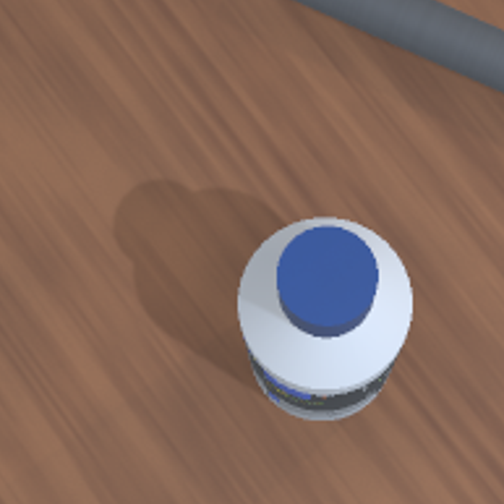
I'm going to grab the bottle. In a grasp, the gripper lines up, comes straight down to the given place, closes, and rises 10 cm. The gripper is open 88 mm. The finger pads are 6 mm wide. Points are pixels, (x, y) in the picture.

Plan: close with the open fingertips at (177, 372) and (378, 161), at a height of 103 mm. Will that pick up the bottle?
No.
